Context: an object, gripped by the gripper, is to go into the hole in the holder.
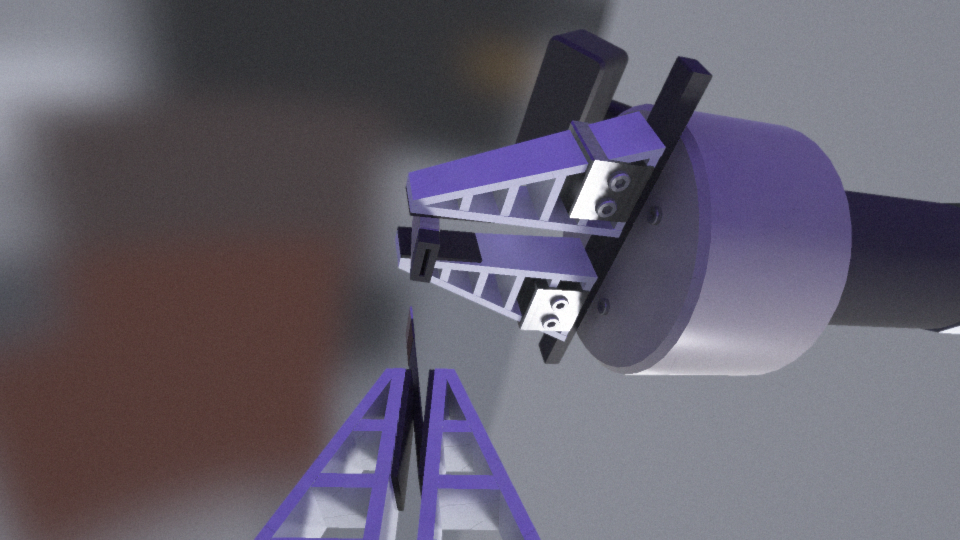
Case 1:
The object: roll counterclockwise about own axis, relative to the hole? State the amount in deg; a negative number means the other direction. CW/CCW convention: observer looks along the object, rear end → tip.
2.6

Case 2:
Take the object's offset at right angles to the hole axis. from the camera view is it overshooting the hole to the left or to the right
to the left

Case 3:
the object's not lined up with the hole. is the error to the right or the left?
to the left

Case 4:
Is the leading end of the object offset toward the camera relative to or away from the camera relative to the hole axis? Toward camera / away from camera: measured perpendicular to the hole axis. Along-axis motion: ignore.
Away
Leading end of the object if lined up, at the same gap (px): (423, 314)
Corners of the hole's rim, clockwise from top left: (425, 249), (429, 250), (423, 275), (419, 275)

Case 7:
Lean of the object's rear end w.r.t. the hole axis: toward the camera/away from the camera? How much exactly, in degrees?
Toward, 6.2°

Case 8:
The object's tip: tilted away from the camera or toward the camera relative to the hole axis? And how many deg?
Away, 6.2°
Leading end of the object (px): (408, 320)

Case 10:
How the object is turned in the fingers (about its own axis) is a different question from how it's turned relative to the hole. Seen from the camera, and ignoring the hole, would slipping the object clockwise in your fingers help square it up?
No

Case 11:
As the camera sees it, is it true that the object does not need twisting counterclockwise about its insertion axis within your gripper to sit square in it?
No
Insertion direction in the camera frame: [-0.06, -0.67, 0.74]
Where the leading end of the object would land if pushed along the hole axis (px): (410, 268)
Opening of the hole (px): (424, 262)
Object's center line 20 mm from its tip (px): (415, 388)

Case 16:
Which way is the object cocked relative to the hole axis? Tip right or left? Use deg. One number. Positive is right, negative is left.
-5.1
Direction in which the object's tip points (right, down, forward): [-0.16, -0.59, 0.79]
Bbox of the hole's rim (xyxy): [419, 249, 429, 275]
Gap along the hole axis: 16.9 mm
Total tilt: 8.1°
